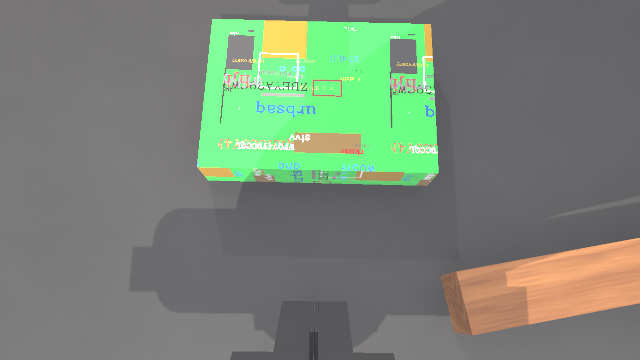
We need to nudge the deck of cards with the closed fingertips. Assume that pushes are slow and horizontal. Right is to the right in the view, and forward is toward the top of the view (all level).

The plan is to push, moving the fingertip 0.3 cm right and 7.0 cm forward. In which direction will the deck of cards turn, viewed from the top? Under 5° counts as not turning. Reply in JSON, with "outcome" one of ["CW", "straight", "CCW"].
{"outcome": "straight"}
